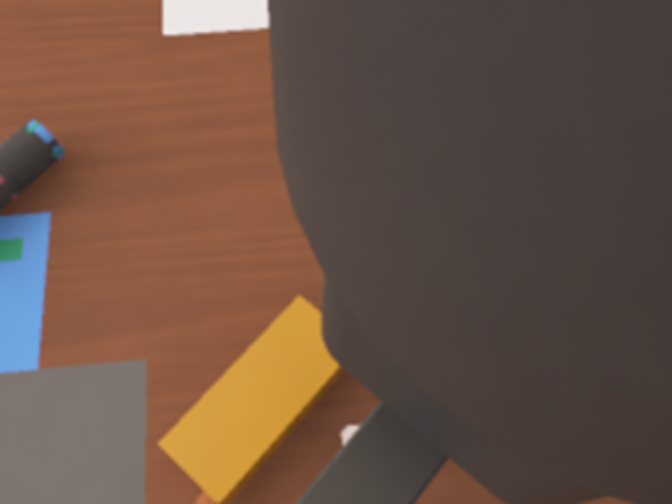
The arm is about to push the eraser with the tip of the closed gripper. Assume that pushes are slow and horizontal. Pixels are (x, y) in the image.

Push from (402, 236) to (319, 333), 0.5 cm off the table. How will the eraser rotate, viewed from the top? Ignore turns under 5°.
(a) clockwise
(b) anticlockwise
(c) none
c
